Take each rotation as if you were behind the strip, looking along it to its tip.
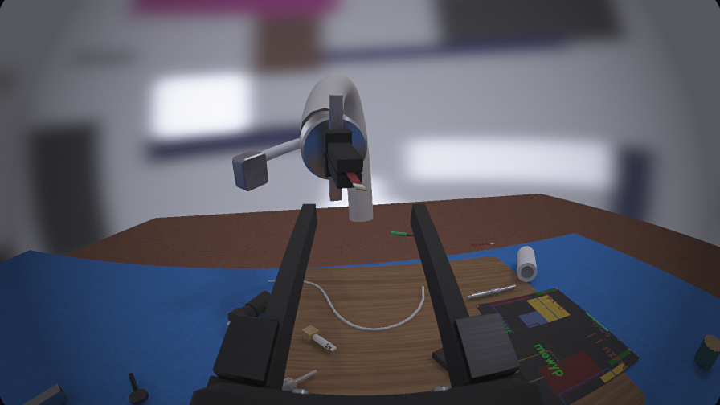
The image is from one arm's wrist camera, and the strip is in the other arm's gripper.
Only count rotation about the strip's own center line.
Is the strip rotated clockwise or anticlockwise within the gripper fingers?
anticlockwise
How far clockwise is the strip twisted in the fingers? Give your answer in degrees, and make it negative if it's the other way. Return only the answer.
-14
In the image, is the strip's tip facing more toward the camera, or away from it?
toward
